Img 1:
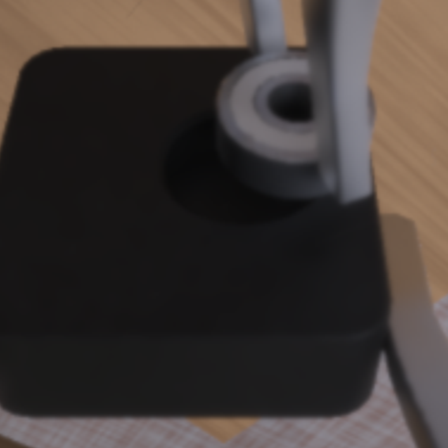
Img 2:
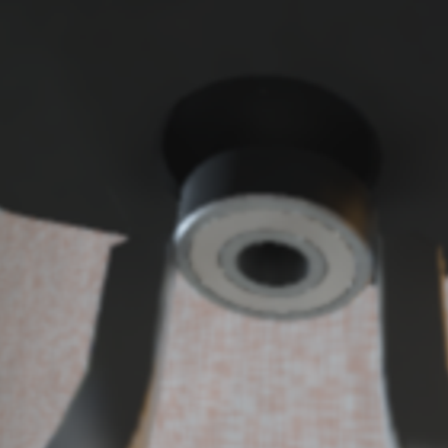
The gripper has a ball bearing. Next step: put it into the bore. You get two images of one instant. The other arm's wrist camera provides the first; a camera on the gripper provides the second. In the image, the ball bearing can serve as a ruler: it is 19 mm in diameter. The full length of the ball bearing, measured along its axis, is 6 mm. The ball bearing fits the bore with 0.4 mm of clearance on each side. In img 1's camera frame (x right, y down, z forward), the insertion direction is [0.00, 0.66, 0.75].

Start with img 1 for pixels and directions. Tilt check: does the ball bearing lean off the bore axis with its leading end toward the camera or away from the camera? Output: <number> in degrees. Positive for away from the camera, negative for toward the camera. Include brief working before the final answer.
If it were straight, the ball bearing would be seen about 48° from end-on
It's seen about 44° from end-on
Its rear end leans 48 - 44 = 4° toward the camera, so its leading end points away from the camera
Answer: +4

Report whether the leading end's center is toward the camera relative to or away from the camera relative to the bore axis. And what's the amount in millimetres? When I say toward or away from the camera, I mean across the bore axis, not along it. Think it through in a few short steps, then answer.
Img 1: leading end at (292, 140), bore at (244, 160)
Img 2: leading end at (279, 213), bore at (267, 160)
Let g be the gap along the axis, d the offset away from img 1's camera, and s the offset to the right in img 1
s ≈ 5.9 mm
In img 1 it looks 2.6 mm out along the axis: 0.73 g + 0.69 d - 0.03 s = 2.6
In img 2 it looks 1.3 mm across the axis (right is positive): 0.96 d - 0.28 s = 1.3
Solving: g = 0.9 mm, d = 3.1 mm
Answer: Away, 3.1 mm

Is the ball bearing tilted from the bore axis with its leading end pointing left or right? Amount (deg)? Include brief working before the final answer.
Leading end at (292, 140)
10 mm back along its center line: (299, 79)
If it were straight, that would be at (296, 75)
The difference has a component of 2.1 px right
At about 8.65 px/mm, that's 2.1 / 8.65 = 0.2 mm
Its rear end leans asin(0.2 / 10) = 1° that way, so its leading end points left
Answer: Left, 1 degree

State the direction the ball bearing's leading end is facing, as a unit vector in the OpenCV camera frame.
[-0.02, 0.61, 0.80]

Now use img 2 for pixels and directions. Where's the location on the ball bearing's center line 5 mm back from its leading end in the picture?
(274, 252)

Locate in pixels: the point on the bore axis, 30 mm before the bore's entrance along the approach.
(255, 440)

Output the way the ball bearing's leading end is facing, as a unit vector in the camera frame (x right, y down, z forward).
[0.06, -0.80, 0.60]

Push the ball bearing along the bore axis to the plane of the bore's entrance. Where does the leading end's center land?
(279, 206)

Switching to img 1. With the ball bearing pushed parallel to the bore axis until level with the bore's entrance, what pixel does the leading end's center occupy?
(292, 145)

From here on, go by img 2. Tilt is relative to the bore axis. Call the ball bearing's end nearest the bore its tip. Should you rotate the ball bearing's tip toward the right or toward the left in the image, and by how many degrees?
Toward the left, 4°

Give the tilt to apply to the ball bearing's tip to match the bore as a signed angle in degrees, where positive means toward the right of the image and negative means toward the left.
-4°

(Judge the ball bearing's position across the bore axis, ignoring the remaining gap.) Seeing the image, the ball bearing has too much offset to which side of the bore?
The right

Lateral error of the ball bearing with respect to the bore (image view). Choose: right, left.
Right
